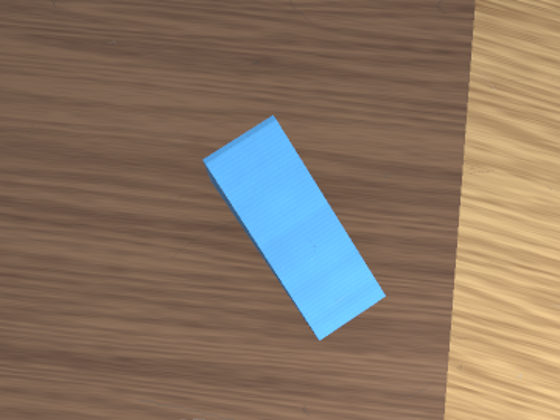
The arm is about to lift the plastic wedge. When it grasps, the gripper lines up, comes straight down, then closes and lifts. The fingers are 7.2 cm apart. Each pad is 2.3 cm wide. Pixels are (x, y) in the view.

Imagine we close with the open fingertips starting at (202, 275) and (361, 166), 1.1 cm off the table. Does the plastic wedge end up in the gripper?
Yes.
